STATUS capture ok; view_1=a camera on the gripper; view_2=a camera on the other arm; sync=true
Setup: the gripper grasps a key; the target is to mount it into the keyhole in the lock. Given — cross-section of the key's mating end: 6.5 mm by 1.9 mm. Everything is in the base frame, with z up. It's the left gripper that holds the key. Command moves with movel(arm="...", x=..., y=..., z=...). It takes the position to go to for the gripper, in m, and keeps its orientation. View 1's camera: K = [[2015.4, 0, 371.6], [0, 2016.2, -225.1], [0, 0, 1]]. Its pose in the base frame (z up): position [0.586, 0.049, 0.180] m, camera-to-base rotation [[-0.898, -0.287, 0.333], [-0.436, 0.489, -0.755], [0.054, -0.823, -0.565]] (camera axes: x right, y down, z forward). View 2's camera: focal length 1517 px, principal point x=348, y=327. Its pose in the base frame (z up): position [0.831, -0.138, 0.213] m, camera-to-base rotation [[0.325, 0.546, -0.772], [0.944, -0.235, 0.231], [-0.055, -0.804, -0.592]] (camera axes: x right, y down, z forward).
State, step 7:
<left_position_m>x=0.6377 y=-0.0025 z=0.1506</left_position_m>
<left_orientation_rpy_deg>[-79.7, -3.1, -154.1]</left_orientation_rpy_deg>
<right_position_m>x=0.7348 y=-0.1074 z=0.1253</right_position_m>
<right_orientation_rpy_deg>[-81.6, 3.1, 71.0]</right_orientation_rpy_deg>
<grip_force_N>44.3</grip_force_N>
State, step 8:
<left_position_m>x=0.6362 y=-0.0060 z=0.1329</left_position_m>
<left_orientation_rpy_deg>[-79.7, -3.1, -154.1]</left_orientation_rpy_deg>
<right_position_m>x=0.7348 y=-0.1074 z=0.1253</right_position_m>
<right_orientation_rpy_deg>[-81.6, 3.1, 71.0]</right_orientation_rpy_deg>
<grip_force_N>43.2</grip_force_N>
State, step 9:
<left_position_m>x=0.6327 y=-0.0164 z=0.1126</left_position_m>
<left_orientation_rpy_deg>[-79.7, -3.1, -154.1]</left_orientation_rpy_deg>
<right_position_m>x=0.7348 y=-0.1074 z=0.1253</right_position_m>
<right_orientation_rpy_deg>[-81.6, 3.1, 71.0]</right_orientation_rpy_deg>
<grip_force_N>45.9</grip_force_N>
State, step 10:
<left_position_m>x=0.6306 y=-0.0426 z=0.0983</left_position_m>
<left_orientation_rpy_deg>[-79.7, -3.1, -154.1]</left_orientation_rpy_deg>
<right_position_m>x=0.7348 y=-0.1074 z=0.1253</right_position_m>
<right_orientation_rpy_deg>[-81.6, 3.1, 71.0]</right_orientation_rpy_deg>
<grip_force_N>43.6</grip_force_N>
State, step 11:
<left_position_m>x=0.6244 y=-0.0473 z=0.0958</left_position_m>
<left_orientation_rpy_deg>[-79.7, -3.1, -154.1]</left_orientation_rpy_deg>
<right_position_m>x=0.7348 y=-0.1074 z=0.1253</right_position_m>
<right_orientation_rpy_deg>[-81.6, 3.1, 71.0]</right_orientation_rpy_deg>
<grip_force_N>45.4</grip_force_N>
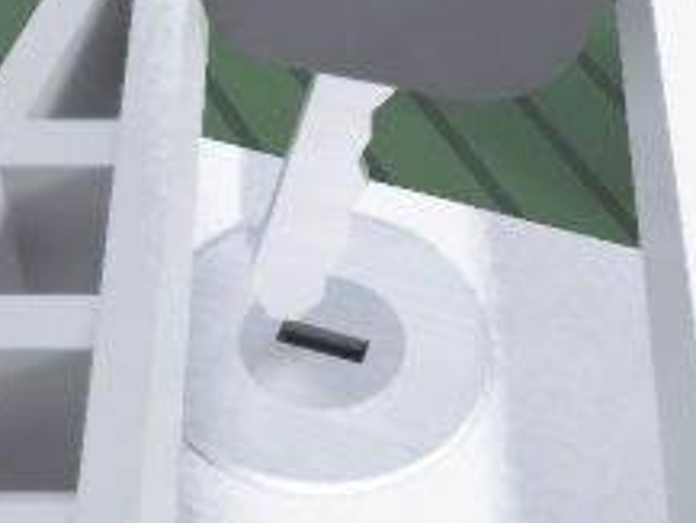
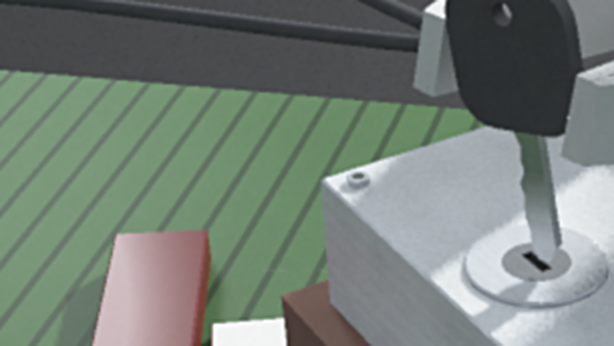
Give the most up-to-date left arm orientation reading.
[-79.7, -3.1, -154.1]

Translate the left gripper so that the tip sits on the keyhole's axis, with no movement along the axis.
movel(arm="left", x=0.6213, y=-0.0479, z=0.0958)

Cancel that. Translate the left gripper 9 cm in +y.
movel(arm="left", x=0.6244, y=0.0427, z=0.0958)
